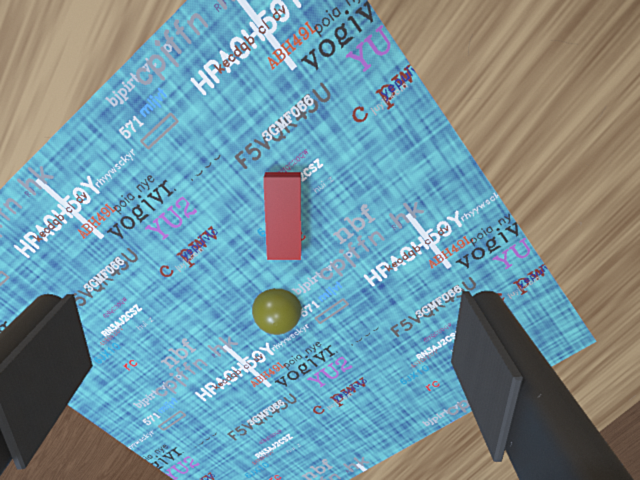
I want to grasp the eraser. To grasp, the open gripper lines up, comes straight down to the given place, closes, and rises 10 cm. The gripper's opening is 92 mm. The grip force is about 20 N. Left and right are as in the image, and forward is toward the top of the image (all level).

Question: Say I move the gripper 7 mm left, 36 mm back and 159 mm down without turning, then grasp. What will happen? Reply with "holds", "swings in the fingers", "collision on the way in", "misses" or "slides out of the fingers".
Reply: holds
